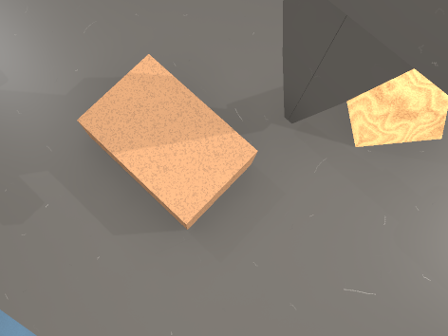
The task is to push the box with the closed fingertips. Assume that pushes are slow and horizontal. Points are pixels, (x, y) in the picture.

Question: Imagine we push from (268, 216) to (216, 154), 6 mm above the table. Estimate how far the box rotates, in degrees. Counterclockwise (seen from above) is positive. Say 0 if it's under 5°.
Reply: 9
